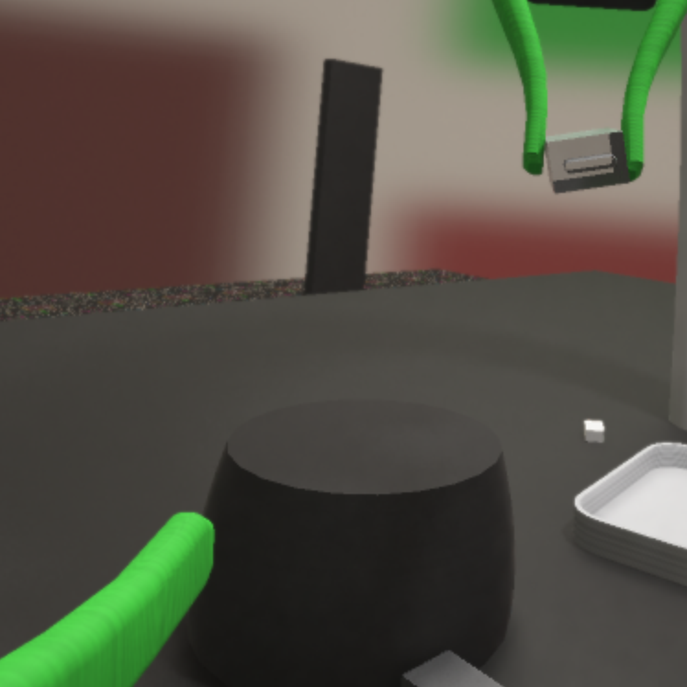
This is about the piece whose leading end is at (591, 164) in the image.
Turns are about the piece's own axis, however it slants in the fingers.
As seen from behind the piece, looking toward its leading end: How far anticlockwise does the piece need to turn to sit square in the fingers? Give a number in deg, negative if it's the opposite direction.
13

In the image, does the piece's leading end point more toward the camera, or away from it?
toward

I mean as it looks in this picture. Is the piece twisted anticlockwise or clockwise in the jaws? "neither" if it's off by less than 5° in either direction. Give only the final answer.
anticlockwise
